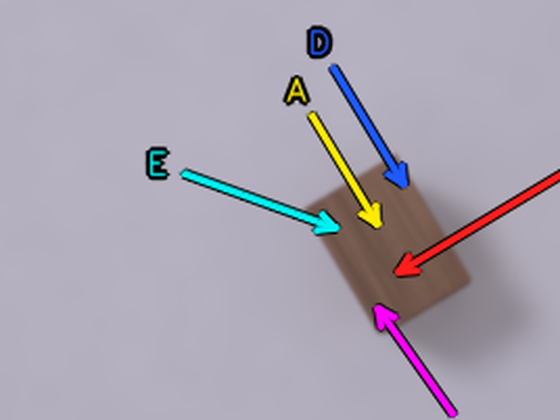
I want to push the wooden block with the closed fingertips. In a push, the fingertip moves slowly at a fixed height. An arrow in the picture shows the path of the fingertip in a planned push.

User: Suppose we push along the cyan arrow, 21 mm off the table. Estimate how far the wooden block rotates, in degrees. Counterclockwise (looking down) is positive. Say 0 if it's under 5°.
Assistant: 0
